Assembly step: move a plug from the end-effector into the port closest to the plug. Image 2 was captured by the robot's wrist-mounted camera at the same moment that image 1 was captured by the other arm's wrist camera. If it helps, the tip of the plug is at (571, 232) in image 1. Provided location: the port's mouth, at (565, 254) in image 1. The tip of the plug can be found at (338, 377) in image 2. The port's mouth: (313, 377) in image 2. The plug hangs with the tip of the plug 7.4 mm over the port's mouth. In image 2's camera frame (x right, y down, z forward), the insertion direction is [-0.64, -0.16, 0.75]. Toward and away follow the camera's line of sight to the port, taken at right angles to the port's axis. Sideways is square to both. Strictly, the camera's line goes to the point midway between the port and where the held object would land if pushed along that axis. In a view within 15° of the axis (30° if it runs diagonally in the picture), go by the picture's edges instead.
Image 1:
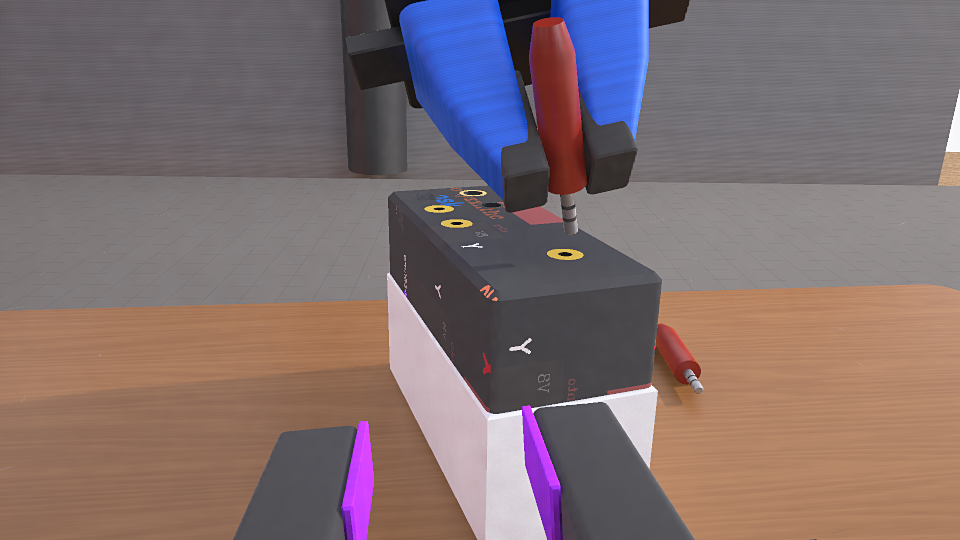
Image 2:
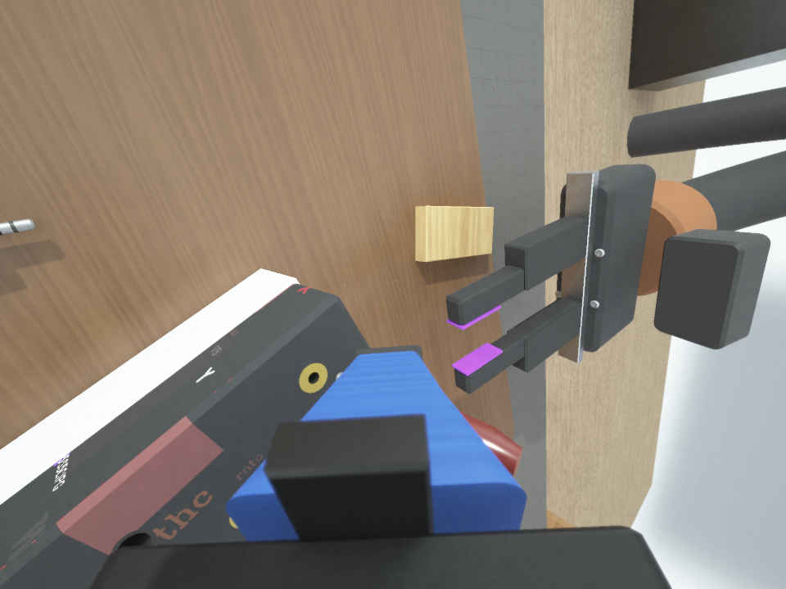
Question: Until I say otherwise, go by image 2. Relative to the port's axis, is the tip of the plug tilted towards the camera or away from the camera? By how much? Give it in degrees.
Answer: Towards, 17 degrees

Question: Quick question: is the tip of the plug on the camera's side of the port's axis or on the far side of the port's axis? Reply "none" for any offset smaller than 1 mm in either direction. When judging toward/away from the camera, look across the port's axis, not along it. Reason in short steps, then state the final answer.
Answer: Image 2: tip at (338, 377), port at (313, 377)
Image 1: tip at (571, 232), port at (565, 254)
Let g be the gap along the axis, d the offset away from image 2's camera, and s the offset downward in image 2
s ≈ -4.3 mm
In image 2 it looks 5.9 mm out along the axis: 0.57 g + 0.82 d + 0.03 s = 5.9
In image 1 it looks 5.6 mm out along the axis: 0.95 g - 0.2 d + 0.23 s = 5.6
Solving: g = 7.4 mm, d = 2.2 mm
Answer: Far side
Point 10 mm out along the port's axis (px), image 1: (567, 217)
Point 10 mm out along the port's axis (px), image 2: (329, 389)
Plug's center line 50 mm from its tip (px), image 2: (502, 455)
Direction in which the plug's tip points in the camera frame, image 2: [-0.83, -0.23, 0.51]
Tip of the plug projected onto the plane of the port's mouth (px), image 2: (326, 369)
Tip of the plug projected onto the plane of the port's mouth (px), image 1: (569, 260)

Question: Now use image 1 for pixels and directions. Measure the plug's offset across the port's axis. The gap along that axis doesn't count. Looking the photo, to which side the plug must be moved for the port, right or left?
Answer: Left

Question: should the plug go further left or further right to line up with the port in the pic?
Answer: further left
